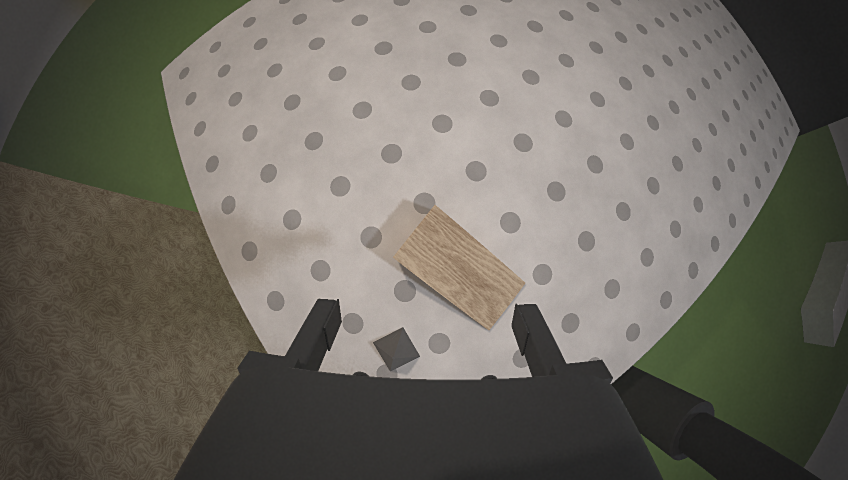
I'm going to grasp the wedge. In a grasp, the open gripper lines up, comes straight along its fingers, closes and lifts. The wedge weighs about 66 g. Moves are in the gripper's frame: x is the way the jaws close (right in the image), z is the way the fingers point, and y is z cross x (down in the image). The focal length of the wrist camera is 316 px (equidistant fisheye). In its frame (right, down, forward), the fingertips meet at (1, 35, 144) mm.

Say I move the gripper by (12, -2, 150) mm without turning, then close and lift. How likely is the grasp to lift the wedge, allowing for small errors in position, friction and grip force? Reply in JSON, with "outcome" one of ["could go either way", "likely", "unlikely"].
{"outcome": "unlikely"}

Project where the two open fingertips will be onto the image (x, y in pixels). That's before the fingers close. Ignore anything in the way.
(397, 216) and (487, 218)
